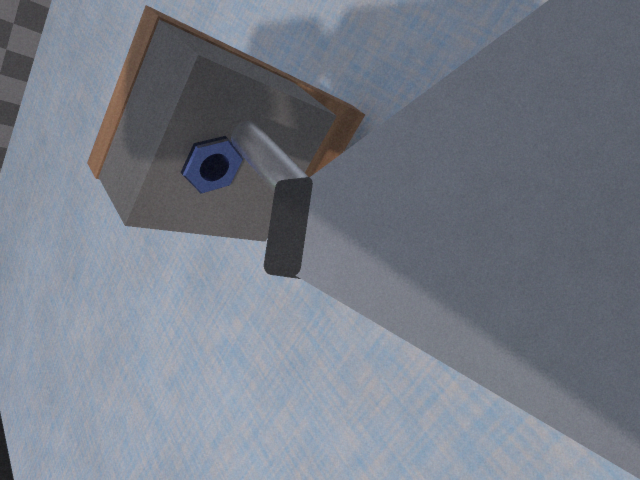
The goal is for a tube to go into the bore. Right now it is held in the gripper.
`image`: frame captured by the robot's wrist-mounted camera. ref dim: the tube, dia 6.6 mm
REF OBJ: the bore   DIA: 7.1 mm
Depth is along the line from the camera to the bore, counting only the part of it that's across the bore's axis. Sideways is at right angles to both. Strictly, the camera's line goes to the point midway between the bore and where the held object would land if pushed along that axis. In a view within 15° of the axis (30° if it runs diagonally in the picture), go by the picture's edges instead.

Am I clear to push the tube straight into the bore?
No. Tilt the tube's tail end 3° away from the camera, pivoting on its tip. Move the tube 9.6 mm left and 5.9 mm away from the camera. Then guide it straight in.
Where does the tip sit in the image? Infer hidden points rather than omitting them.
(245, 135)
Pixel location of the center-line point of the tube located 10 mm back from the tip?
(267, 159)
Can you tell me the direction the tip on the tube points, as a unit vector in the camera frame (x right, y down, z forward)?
[-0.52, -0.59, 0.62]
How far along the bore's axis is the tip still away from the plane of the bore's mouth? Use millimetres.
6.1 mm
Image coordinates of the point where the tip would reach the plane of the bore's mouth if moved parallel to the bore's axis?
(232, 122)
